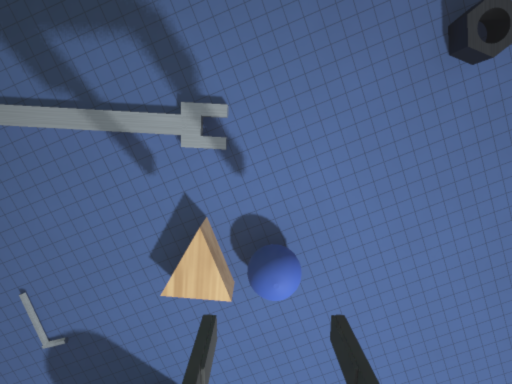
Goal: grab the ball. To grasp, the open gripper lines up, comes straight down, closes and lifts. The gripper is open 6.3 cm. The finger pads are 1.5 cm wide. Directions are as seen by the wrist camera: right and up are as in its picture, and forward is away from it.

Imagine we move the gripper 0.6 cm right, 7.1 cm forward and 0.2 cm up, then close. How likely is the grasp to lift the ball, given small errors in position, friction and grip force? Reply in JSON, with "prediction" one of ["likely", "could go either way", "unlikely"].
{"prediction": "could go either way"}
